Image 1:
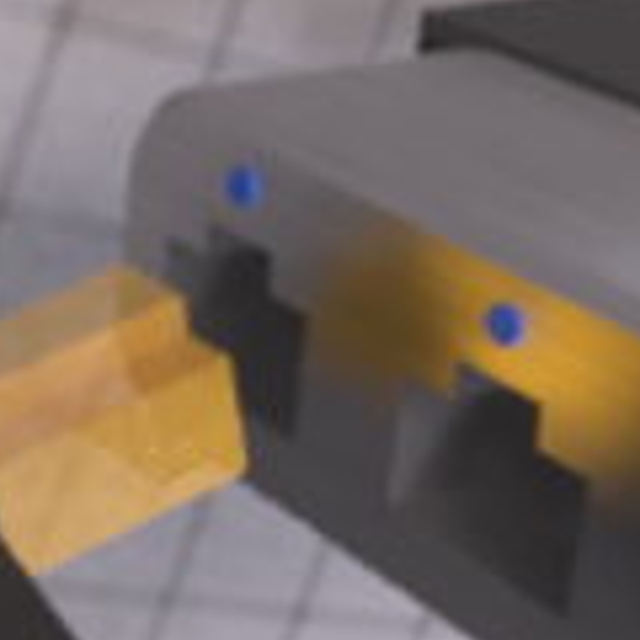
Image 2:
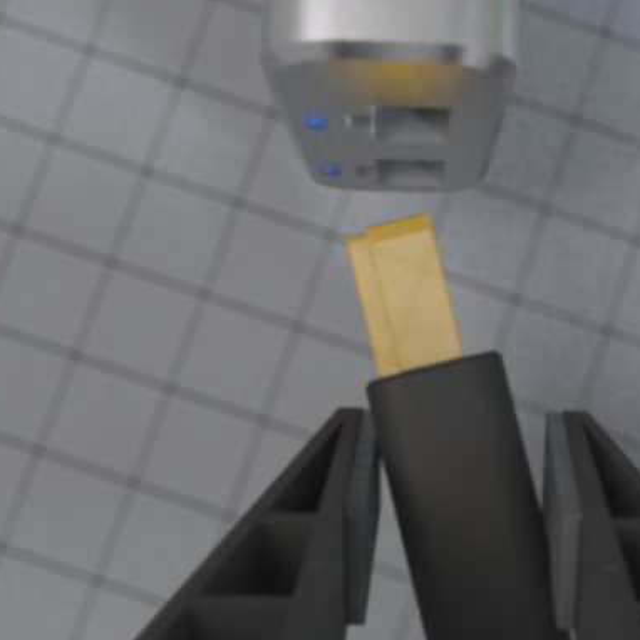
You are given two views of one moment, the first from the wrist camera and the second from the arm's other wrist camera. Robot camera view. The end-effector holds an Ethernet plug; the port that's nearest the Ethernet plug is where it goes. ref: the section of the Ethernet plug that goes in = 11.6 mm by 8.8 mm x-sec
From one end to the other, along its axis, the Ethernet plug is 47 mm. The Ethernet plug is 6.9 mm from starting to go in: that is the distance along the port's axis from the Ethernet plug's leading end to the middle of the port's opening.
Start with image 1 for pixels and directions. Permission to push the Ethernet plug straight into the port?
No. Swing the Ethernet plug's tail end 13° toward the top of the picture and 8° nearer to the camera, pivoting on its tip. Turn it 2° clockwise, as seen from its tail end. Move the Ethernet plug 1 mm toward the top of the picture and 4 mm further from the camera. Then slide it straight in.
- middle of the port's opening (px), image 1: (229, 336)
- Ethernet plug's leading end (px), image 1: (171, 370)
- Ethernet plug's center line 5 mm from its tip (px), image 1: (89, 409)
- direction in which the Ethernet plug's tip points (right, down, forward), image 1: [0.88, -0.37, 0.29]
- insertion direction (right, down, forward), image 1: [0.90, -0.14, 0.41]
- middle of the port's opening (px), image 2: (410, 173)
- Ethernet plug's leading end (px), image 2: (398, 228)
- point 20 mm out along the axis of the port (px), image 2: (405, 356)
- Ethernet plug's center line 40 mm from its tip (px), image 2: (491, 606)
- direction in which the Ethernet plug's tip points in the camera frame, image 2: [-0.24, -0.97, 0.09]
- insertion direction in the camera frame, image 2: [0.02, -0.99, 0.11]
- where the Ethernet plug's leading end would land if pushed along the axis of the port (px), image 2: (400, 163)
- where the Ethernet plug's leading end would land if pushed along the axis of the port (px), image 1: (282, 349)
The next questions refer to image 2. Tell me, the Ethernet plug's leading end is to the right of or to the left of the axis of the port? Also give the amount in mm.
left, 1 mm
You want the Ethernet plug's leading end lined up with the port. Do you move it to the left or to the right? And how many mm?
right, 1 mm
